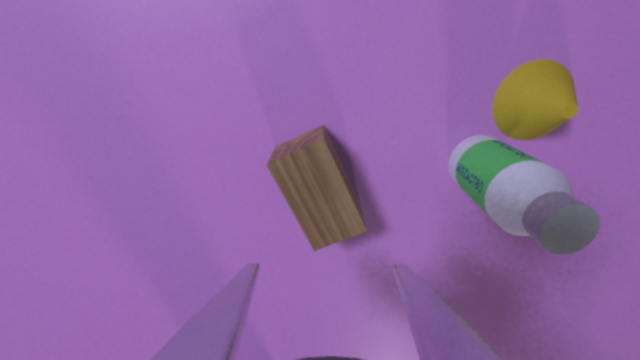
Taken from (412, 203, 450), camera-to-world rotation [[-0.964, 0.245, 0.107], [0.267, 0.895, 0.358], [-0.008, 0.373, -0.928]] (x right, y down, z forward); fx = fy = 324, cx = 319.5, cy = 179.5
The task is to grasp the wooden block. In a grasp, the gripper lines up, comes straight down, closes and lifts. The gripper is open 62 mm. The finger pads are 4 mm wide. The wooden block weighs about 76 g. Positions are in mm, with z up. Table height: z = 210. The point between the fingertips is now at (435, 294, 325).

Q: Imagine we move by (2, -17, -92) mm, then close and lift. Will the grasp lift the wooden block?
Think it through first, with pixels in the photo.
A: Open fingertips: (272, 168) and (359, 168)
Their height above the table: 24 mm
Way in: clear.
The fingers overlap it by 20 mm from their tips.
Width at the pads: 44 mm
Once gripped, the pads press on it about 20° from head-on.
Weight: about 76 g
Center of mass: (319, 186), 16 mm horizontally from the middle of where it's gripped
The pads can hold that.
Answer: Yes

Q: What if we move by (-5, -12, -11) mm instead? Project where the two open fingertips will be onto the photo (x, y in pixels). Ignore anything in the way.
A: (265, 229) and (393, 230)

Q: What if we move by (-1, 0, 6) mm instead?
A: (258, 274) and (397, 275)

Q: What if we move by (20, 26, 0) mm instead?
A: (239, 316) and (363, 318)
